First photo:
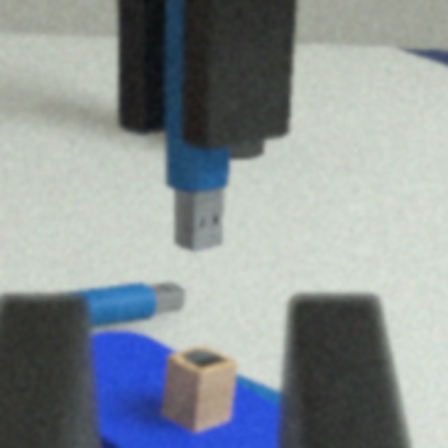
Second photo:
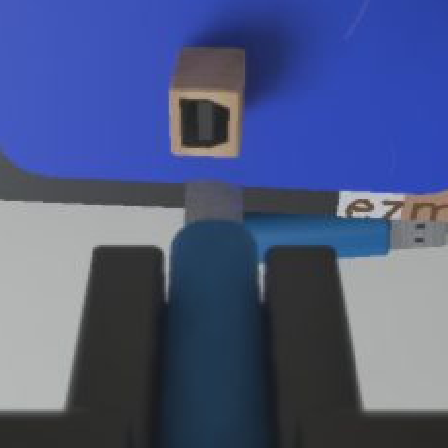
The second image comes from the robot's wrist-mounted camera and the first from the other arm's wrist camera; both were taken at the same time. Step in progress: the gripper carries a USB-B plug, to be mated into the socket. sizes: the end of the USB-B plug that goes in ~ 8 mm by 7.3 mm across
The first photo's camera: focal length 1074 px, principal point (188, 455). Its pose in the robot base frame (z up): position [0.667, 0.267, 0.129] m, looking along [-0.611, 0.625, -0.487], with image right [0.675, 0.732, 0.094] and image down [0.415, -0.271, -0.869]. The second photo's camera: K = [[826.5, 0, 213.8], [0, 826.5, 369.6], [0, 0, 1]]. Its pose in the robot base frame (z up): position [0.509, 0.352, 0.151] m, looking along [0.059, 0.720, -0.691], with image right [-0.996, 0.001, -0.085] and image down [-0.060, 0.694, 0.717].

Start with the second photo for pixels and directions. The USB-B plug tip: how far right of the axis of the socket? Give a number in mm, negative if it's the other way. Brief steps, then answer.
Leading end at (214, 205), socket at (204, 124)
Gap along the axis ≈ 24.1 mm
Pushed straight in, it lands at (227, 114)
Its miss has a component of 20.9 px right
Scale that way ≈ 6.5 px/mm
Offset = 20.9 / 6.5 = 3.2 mm
Answer: 3.2
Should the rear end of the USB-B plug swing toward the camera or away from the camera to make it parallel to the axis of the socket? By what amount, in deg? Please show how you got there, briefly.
If it were straight, the USB-B plug would be seen about 35° from end-on
It's seen about 33° from end-on
Its rear end leans 35 - 33 = 2° toward the camera, so its leading end points away from the camera
Answer: Away, 2°
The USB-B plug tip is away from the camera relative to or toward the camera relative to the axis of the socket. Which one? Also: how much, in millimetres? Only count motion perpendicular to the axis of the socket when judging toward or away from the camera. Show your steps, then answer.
The second photo: leading end at (214, 205), socket at (204, 124)
The first photo: leading end at (195, 245), socket at (202, 357)
Let g be the gap along the axis, d the offset away from the second photo's camera, and s the offset to the right in the second photo
s ≈ 3.2 mm
In the second photo it looks 9.9 mm out along the axis: 0.5 g + 0.87 d - 0.02 s = 9.9
In the first photo it looks 22.5 mm out along the axis: 0.91 g + 0.25 d + 0.32 s = 22.5
Solving: g = 24.3 mm, d = -2.5 mm
Answer: Toward, 2.5 mm
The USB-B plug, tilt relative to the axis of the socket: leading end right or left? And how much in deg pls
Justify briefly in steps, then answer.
Leading end at (214, 205)
30 mm back along its center line: (214, 362)
If it were straight, that would be at (190, 366)
The difference has a component of 22.3 px right
At about 9.3 px/mm, that's 22.3 / 9.3 = 2.4 mm
Its rear end leans asin(2.4 / 30) = 5° that way, so its leading end points left
Answer: Left, 5°
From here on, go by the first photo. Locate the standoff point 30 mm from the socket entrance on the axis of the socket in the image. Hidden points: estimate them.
(217, 220)
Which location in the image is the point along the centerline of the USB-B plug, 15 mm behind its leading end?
(197, 170)
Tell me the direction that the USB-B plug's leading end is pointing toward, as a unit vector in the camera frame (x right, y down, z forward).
[-0.02, 0.89, 0.45]
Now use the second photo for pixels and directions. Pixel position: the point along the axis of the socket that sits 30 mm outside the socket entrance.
(183, 242)
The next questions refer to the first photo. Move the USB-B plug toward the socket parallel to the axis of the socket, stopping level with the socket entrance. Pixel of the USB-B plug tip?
(184, 353)
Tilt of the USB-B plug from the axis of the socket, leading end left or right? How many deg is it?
Right, 4°
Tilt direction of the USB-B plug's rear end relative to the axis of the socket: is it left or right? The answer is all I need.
Left
